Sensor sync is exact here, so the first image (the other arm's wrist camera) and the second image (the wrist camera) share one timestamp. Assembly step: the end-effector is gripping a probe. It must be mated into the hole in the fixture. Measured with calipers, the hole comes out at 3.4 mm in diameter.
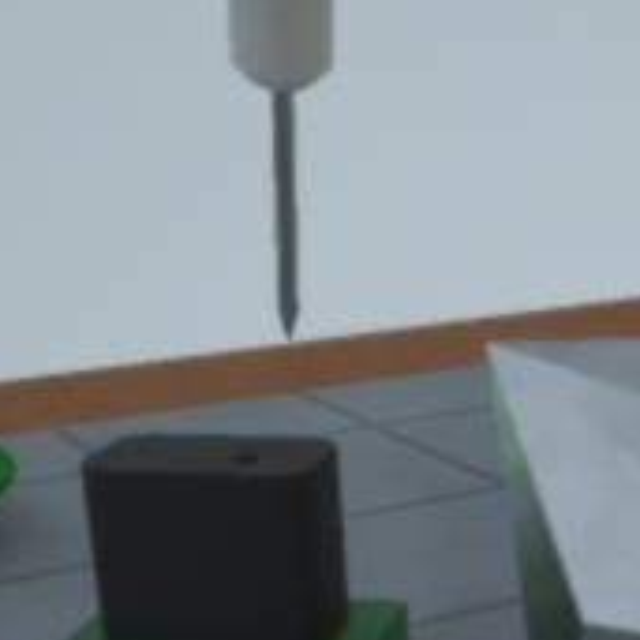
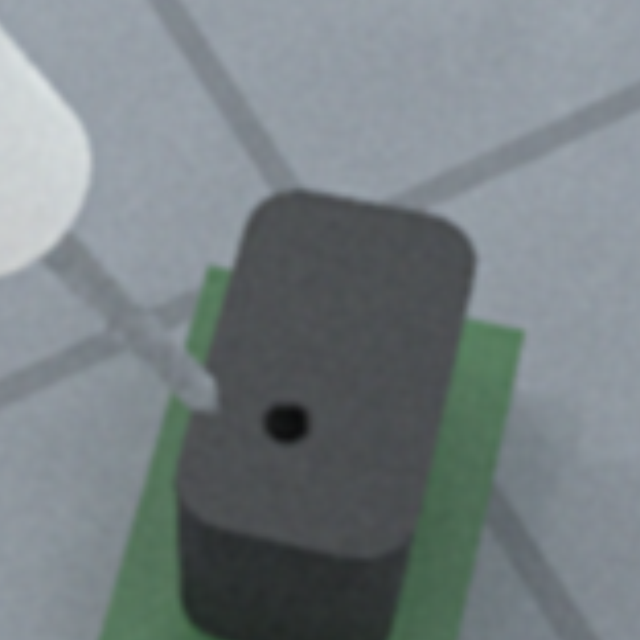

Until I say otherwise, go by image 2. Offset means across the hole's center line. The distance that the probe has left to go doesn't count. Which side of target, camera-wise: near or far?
Near.
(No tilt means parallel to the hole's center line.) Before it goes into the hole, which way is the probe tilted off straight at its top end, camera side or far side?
Camera side
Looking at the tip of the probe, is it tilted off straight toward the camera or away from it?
Away
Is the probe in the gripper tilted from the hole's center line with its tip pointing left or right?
Right
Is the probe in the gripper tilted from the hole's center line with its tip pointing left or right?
Right
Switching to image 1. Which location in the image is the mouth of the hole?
(246, 458)
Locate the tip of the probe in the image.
(288, 339)
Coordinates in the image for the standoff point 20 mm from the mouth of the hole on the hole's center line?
(231, 296)
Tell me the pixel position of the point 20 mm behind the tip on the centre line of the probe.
(285, 183)
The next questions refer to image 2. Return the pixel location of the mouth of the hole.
(287, 422)
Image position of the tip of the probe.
(217, 410)
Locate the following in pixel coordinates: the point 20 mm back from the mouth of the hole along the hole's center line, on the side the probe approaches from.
(298, 287)
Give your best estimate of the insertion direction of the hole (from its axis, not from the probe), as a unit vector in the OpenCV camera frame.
[0.10, 0.41, 0.90]
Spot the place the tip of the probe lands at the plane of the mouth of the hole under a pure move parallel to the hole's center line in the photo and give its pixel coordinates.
(216, 505)
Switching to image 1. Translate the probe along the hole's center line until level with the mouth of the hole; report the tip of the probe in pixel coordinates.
(299, 467)
